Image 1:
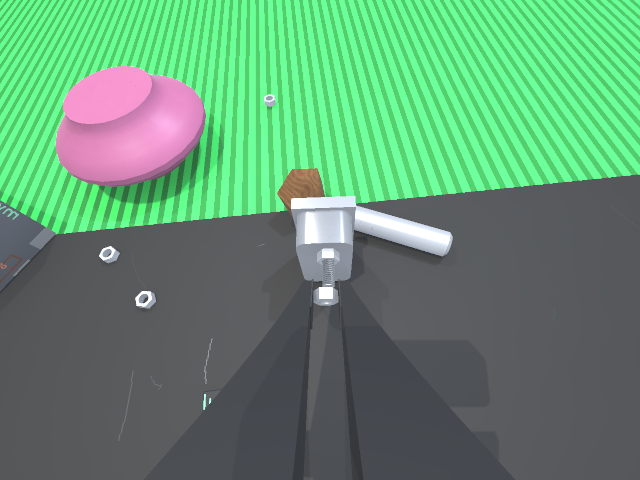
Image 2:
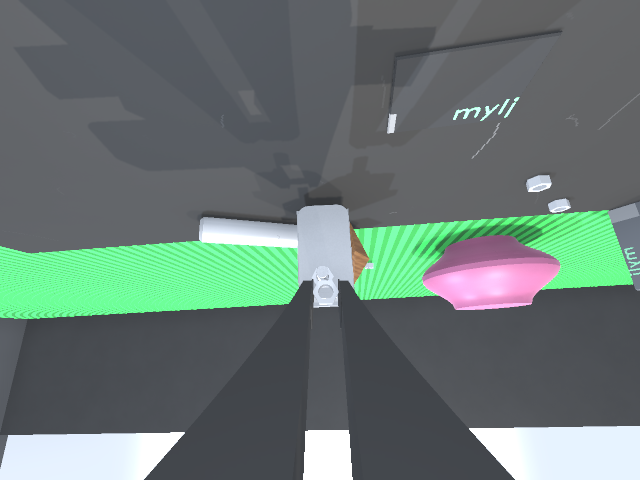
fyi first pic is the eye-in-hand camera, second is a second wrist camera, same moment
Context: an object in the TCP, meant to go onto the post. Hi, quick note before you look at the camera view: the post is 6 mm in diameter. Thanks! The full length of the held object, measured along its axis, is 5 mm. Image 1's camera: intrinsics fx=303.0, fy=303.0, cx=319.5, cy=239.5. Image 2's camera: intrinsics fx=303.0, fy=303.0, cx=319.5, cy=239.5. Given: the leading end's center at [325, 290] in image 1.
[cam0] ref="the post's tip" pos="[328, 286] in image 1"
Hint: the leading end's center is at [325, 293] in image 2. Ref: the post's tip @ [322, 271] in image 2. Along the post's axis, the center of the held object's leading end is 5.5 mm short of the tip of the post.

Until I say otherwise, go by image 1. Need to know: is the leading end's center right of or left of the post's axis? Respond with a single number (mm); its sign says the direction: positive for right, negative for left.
-1.3
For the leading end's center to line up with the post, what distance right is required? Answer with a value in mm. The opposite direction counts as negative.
+1.3
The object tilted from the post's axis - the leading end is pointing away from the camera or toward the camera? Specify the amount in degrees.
0 degrees
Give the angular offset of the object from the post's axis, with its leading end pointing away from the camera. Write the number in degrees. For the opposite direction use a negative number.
0
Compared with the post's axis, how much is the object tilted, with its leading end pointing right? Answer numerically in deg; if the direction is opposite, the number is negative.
0
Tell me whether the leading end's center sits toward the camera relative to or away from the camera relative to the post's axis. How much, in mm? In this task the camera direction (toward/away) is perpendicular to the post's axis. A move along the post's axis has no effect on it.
10.9 mm toward
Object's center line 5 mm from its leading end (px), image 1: [325, 301]
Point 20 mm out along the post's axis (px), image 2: [321, 261]
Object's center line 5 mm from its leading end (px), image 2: [325, 291]
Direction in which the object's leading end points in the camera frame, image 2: [0.02, 0.30, 0.95]
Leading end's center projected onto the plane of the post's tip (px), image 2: [325, 295]
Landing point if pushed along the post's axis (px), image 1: [325, 278]
